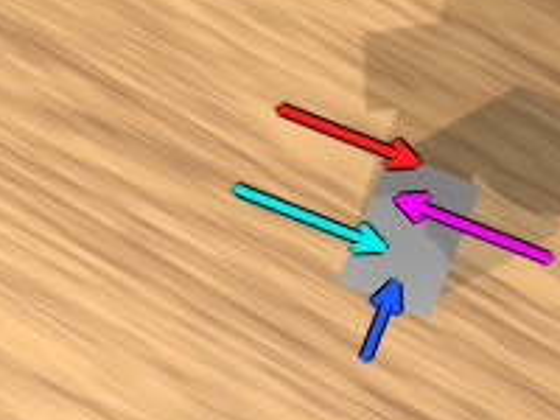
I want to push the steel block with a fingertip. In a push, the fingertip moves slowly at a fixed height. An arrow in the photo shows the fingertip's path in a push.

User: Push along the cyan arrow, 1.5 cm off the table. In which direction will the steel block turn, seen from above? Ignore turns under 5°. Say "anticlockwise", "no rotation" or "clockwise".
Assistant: anticlockwise
